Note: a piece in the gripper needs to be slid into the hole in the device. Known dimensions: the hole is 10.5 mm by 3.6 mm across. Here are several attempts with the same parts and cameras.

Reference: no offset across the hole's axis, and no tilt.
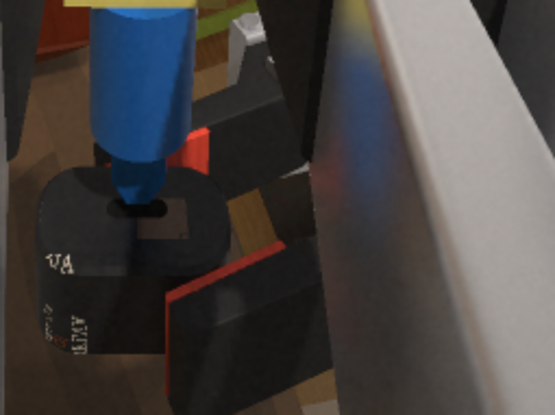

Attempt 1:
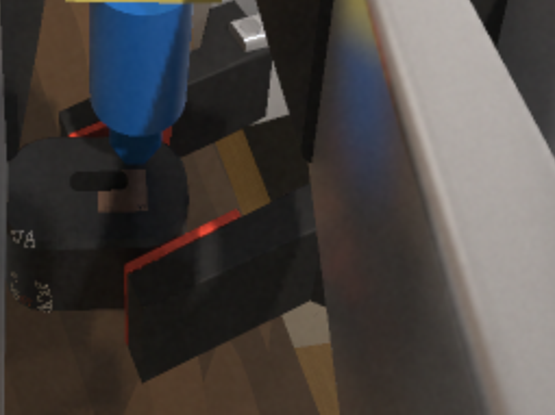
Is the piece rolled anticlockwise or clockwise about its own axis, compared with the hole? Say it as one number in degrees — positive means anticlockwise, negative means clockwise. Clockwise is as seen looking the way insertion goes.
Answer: -2

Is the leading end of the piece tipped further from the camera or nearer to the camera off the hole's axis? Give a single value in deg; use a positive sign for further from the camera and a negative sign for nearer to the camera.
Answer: 0
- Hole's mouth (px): (99, 180)
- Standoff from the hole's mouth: 0.2 mm

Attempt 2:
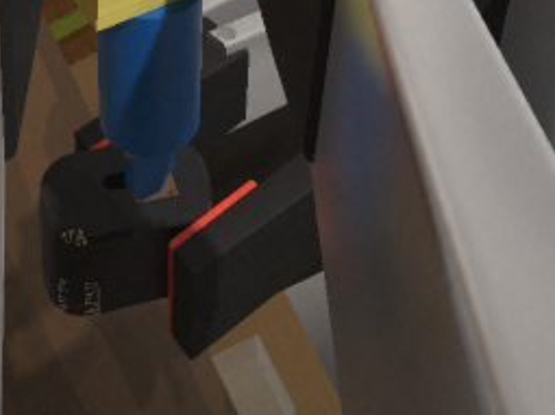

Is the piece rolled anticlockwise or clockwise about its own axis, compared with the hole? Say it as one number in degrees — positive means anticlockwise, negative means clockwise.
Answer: 15

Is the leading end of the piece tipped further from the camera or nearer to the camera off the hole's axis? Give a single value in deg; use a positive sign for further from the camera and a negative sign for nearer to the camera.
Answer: 1
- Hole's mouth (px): (129, 178)
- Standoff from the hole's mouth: 11.5 mm

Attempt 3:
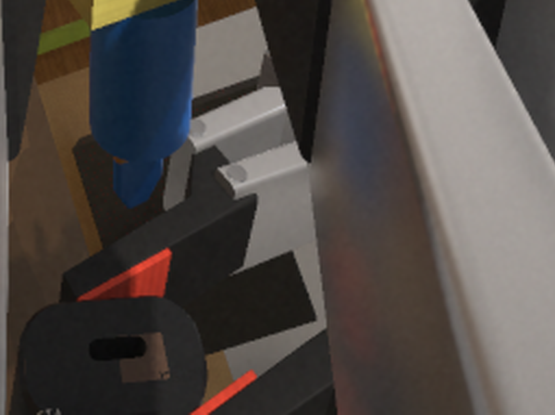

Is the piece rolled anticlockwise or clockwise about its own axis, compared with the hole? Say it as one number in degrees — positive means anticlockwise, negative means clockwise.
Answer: 19

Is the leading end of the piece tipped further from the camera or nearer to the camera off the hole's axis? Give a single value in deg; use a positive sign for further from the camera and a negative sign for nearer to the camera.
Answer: 3
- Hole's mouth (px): (117, 348)
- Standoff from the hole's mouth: 28.6 mm

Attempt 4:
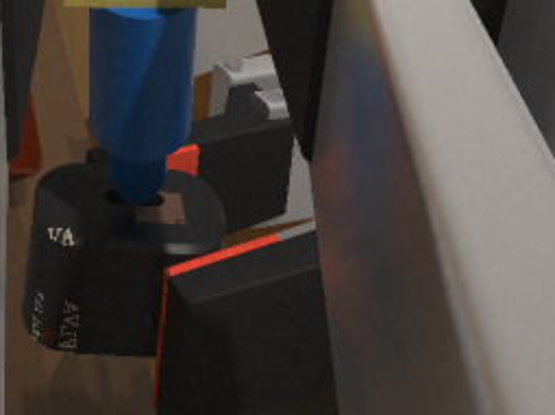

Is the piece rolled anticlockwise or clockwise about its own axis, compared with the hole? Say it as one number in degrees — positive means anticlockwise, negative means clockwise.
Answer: -2

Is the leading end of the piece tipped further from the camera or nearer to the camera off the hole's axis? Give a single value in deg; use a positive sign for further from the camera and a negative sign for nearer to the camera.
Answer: 14
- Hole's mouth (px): (134, 198)
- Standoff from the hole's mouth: 1.1 mm

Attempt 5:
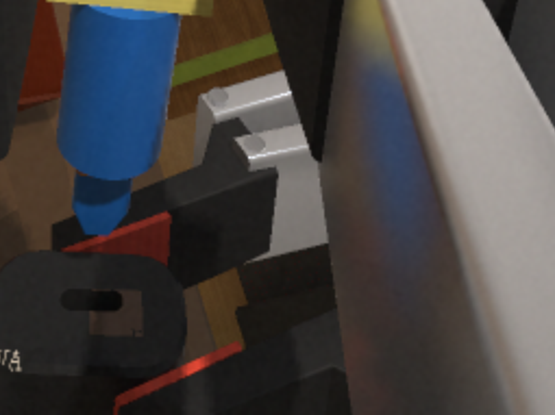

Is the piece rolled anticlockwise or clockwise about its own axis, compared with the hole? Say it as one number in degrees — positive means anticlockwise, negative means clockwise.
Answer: 0

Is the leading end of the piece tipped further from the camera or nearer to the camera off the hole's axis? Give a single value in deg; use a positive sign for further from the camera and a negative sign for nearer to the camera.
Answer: -3
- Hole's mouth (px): (91, 300)
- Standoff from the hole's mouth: 14.2 mm

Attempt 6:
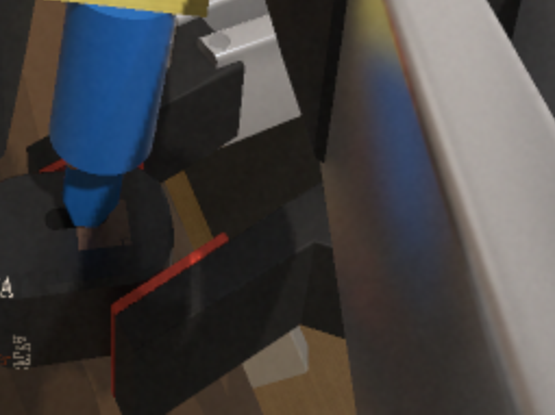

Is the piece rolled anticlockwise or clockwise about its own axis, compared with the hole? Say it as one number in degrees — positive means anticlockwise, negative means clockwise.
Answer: -8

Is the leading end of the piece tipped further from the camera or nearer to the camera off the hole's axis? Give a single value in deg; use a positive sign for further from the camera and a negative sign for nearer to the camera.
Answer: -9
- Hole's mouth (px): (76, 216)
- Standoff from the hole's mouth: 0.4 mm

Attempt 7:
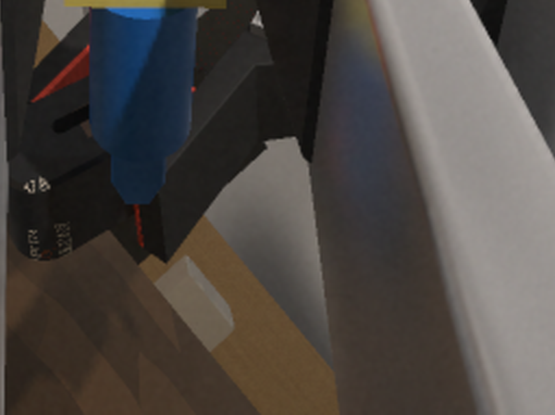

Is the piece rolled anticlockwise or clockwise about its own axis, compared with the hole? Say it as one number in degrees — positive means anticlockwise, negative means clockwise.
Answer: -29

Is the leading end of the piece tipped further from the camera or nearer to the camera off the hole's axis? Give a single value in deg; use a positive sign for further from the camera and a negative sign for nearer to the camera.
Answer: -2
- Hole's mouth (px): (76, 117)
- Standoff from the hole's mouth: 2.5 mm
